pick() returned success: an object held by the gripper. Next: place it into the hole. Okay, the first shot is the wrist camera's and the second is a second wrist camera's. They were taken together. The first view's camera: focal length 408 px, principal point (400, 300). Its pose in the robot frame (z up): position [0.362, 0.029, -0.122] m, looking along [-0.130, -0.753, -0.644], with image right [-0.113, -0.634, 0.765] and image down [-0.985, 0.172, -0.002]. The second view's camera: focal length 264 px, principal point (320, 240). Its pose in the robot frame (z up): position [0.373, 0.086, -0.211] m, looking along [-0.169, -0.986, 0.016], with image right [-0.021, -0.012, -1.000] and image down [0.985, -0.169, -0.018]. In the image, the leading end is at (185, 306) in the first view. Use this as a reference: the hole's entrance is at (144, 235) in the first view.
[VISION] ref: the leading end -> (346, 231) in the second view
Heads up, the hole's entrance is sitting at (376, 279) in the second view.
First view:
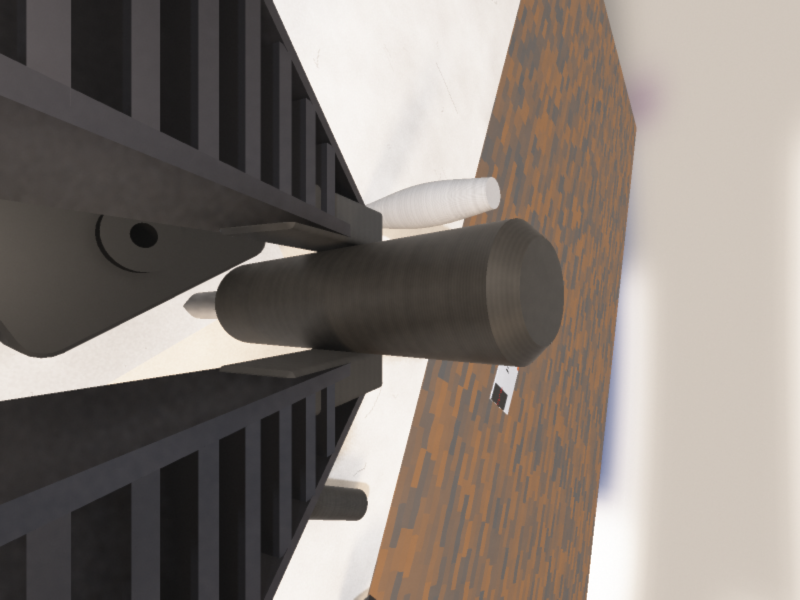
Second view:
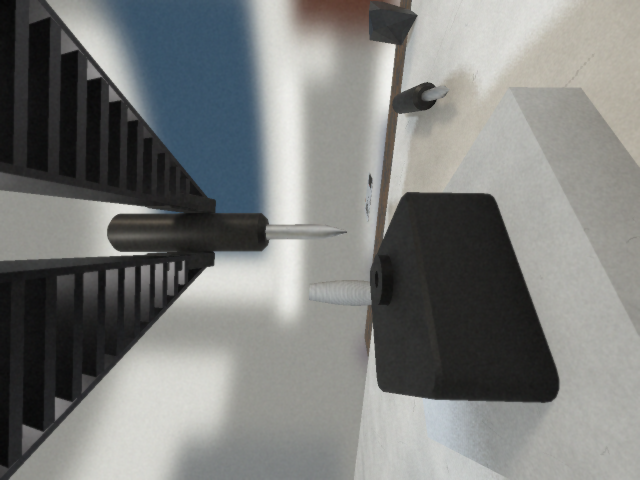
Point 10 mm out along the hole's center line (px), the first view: (160, 230)
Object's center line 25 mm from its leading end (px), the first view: (237, 304)
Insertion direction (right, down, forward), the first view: [-0.76, 0.00, 0.64]
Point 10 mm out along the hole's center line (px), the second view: (347, 278)
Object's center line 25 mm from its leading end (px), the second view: (278, 232)
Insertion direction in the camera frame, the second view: [1.00, 0.02, -0.02]
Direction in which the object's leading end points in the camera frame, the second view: [1.00, -0.01, 0.01]
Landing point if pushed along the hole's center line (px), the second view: (374, 232)
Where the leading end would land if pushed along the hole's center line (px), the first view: (167, 305)
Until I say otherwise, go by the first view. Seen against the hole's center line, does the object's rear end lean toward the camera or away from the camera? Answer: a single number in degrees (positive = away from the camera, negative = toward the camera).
-1
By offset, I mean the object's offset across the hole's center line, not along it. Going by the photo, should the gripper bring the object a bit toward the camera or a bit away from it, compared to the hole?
A bit toward the camera, 1.8 mm.
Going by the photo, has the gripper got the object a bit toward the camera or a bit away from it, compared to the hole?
A bit away from the camera, 1.8 mm.
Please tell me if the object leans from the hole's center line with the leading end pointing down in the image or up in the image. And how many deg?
2 degrees down
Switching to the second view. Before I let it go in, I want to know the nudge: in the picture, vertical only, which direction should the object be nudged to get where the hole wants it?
Down
